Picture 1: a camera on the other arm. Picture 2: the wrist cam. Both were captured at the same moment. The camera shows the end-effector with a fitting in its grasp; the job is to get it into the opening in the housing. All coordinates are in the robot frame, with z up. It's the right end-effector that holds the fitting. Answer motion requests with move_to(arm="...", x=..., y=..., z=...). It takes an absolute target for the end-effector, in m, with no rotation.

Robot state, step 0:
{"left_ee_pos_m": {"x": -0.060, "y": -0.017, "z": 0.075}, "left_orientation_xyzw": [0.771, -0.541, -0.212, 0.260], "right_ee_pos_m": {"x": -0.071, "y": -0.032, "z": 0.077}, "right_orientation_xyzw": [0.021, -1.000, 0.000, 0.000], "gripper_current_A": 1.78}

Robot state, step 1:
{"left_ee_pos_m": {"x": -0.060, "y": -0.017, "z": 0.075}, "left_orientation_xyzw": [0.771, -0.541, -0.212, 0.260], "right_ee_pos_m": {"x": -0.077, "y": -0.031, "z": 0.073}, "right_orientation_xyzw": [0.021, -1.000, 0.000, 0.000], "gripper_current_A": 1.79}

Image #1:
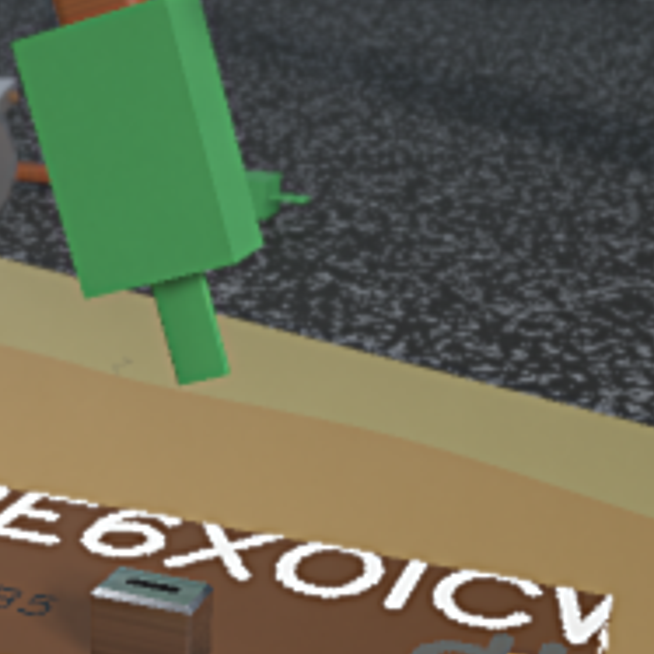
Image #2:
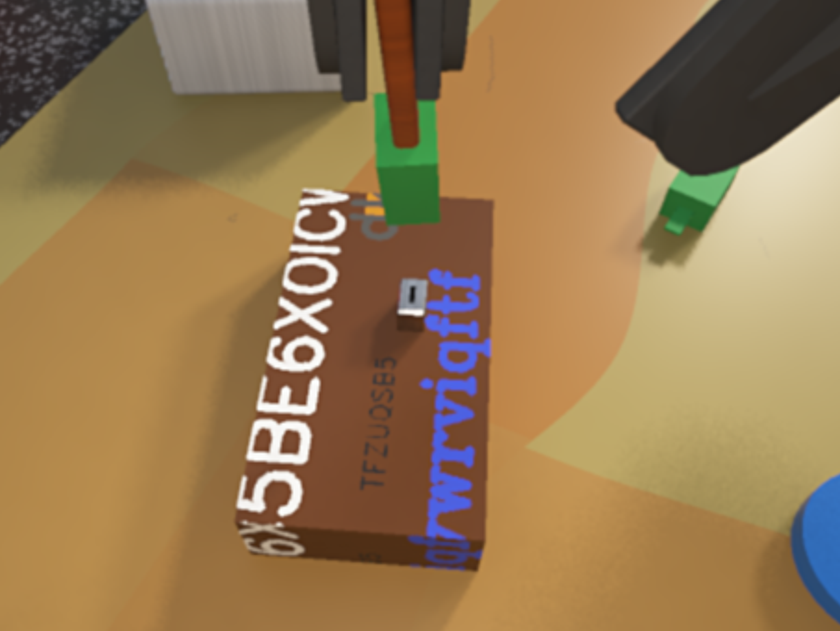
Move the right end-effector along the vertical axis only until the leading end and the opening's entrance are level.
move_to(arm="right", x=-0.077, y=-0.031, z=0.057)
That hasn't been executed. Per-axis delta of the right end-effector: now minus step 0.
{"x": -0.006, "y": 0.001, "z": -0.004}
